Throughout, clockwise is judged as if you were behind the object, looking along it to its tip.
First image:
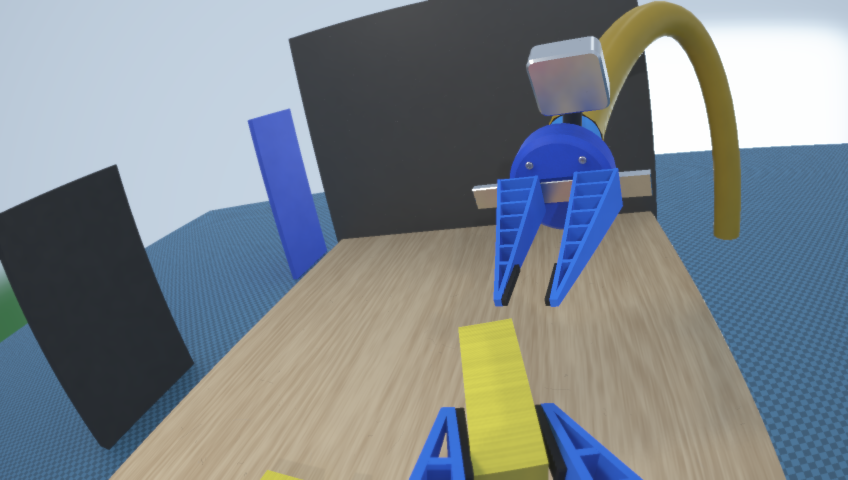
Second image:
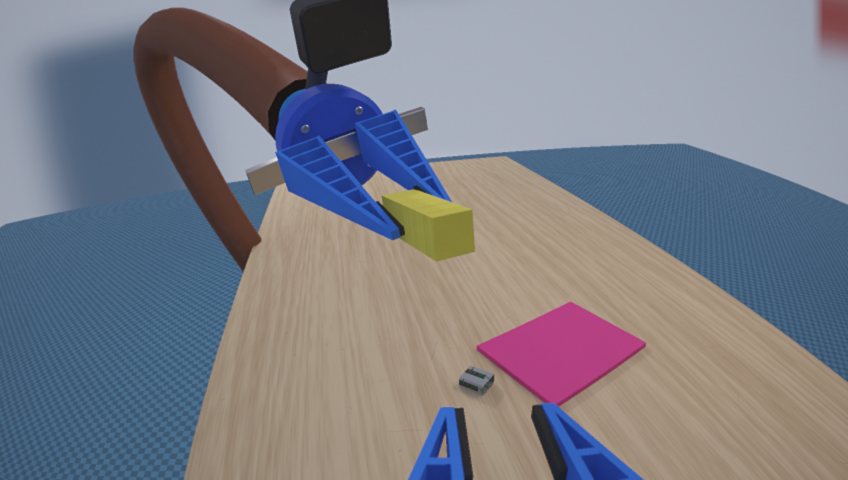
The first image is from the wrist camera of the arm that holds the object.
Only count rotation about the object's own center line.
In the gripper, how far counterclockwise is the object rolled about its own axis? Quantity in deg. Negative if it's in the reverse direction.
11
